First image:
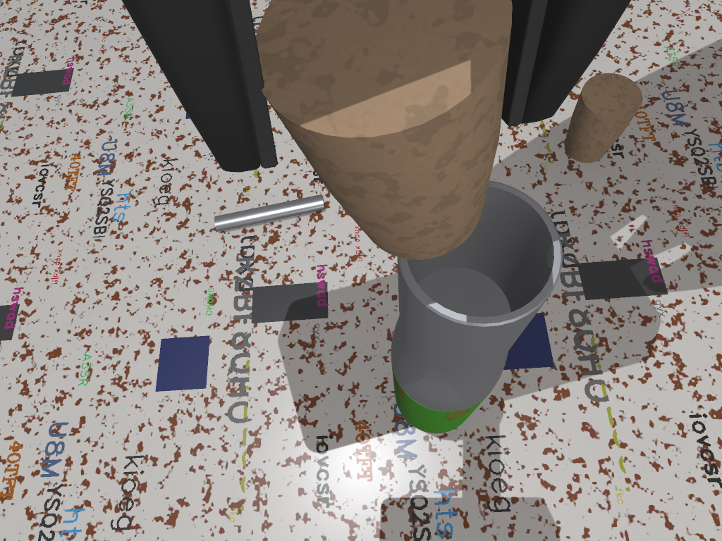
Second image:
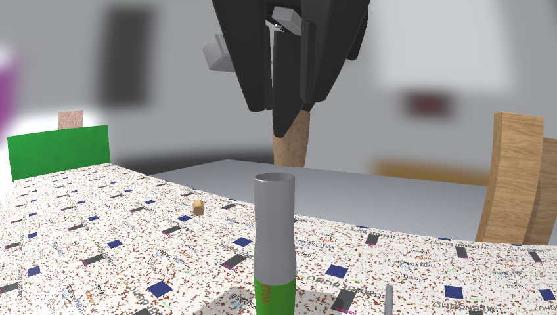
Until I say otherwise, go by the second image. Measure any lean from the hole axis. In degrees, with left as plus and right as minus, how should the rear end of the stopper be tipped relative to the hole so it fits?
+3°
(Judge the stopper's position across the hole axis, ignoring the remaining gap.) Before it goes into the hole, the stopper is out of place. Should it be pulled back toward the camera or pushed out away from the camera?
Pulled back
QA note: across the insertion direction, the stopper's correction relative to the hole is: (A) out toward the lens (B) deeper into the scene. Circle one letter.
A
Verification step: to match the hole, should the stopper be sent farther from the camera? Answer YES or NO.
NO
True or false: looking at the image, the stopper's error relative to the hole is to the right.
True
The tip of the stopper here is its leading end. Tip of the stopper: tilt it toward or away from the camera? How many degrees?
Away, 8°
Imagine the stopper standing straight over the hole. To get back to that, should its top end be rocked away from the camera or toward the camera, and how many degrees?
Toward the camera, 8 degrees.
